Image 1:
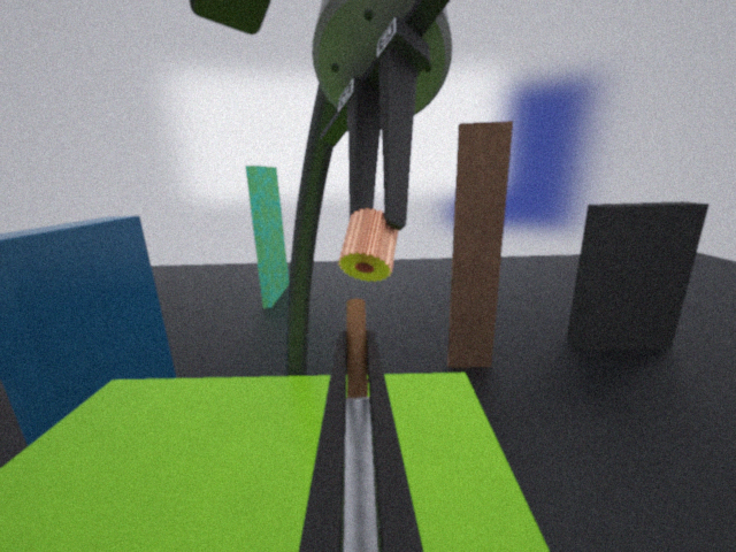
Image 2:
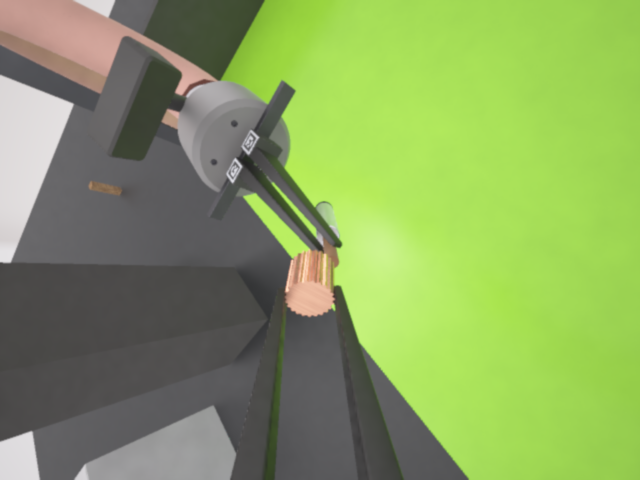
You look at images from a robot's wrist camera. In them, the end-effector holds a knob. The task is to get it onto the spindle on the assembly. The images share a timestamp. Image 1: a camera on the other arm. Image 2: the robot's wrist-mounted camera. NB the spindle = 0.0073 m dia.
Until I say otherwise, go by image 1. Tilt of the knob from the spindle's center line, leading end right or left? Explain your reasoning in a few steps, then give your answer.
Leading end at (364, 267)
20 mm back along its center line: (373, 227)
If it were straight, that would be at (363, 224)
The difference has a component of 10.4 px right
At about 2.44 px/mm, that's 10.4 / 2.44 = 4.3 mm
Its tail end leans asin(4.3 / 20) = 12° that way, so its leading end points left
Answer: Left
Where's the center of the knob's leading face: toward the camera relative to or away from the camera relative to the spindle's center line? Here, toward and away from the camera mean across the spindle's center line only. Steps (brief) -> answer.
Image 1: leading end at (364, 267), spindle at (355, 302)
Image 2: leading end at (312, 267), spindle at (332, 262)
Let g be the gap along the axis, d the offset away from image 1's camera, and s the offset to the right in image 1
s ≈ 3.8 mm
In image 1 it looks 12.9 mm out along the axis: 0.93 g - 0.37 d + 0.01 s = 12.9
In image 2 it looks 0.8 mm out along the axis: 0.44 g + 0.62 d + 0.64 s = 0.8
Solving: g = 10.0 mm, d = -9.7 mm
Answer: Toward
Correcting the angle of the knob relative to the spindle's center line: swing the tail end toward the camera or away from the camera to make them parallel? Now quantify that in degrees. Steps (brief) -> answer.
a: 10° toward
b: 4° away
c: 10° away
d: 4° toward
Leading end at (364, 267)
20 mm back along its center line: (373, 227)
If it were straight, that would be at (363, 224)
The difference has a component of 1.8 px away from the camera
At about 1.41 px/mm, that's 1.8 / 1.41 = 1.3 mm
Its tail end leans asin(1.3 / 20) = 4° that way, so its leading end points toward the camera
Answer: d
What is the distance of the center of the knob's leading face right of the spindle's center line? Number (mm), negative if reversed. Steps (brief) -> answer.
Leading end at (364, 267), spindle at (355, 302)
Gap along the axis ≈ 10.0 mm
Pushed straight on, it lands at (365, 292)
Its miss has a component of 9.9 px right
Scale that way ≈ 2.62 px/mm
Offset = 9.9 / 2.62 = 3.8 mm
Answer: 3.8
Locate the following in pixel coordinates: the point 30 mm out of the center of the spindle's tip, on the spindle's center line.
(354, 237)
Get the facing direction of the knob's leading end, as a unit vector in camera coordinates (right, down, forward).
[-0.18, 0.85, -0.49]
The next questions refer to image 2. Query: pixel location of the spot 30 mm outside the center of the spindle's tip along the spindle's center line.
(337, 294)
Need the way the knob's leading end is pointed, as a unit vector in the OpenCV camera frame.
[0.04, -0.56, 0.83]
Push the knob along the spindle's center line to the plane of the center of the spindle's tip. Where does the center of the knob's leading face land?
(312, 258)
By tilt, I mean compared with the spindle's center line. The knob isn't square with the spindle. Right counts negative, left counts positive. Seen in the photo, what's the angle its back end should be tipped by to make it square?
-5°
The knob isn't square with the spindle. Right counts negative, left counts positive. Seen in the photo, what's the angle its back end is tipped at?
5°
